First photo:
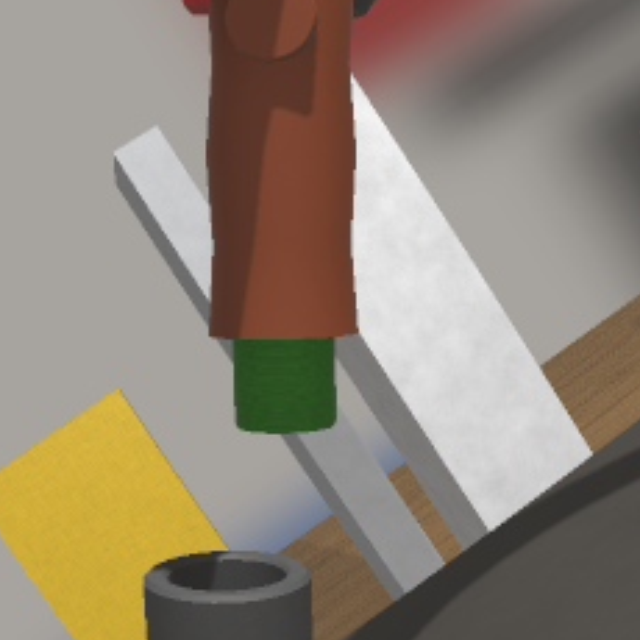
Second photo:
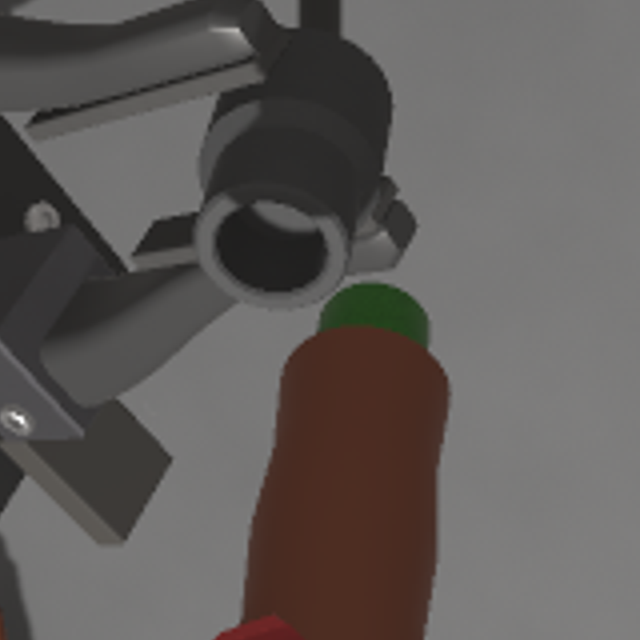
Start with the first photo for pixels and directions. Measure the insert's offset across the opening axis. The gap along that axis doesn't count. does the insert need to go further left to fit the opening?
yes
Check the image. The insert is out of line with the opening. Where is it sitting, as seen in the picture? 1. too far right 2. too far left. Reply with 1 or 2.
1
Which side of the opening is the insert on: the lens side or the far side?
the far side
